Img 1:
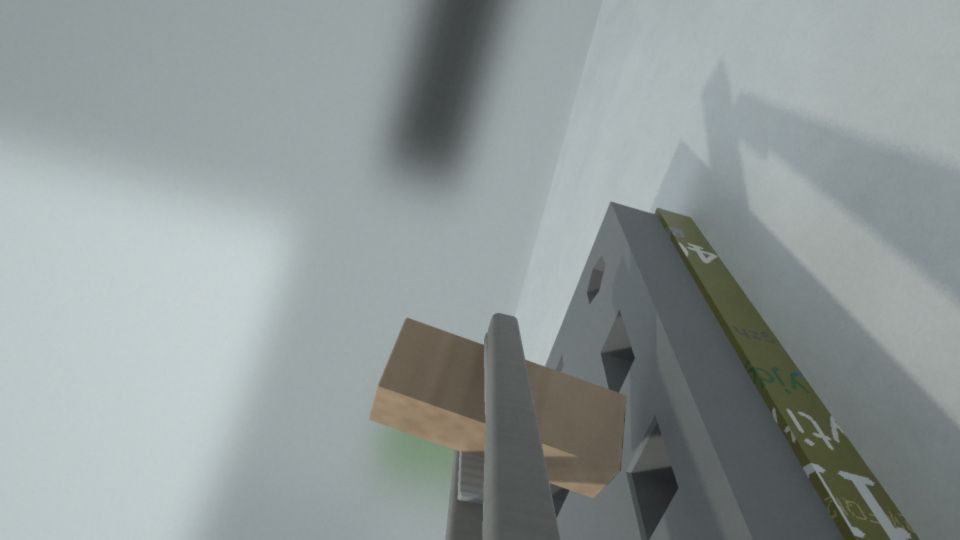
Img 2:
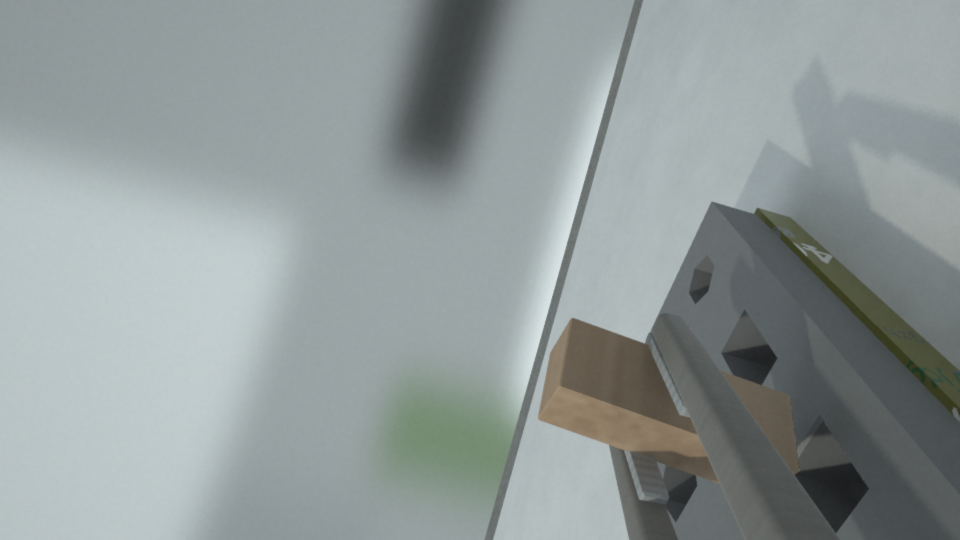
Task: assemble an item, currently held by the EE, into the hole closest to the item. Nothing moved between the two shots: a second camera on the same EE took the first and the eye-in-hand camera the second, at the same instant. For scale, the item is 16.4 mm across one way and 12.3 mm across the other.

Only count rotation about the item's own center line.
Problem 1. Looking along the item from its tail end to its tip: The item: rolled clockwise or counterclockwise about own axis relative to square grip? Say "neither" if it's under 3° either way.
clockwise

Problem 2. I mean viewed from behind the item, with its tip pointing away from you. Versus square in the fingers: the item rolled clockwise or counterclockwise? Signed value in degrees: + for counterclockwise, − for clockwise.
-22

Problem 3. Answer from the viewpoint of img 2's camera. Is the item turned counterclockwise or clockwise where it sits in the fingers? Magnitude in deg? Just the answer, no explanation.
22° clockwise
